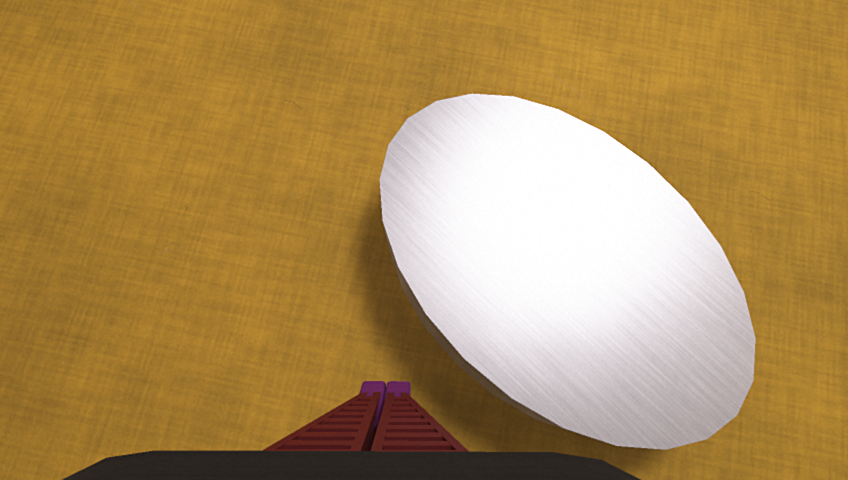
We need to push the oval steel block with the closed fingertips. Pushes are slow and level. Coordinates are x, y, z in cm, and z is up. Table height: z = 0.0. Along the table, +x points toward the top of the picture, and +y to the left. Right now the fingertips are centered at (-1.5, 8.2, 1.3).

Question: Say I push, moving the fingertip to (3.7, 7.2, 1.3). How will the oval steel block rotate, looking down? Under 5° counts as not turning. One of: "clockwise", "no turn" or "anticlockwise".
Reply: clockwise
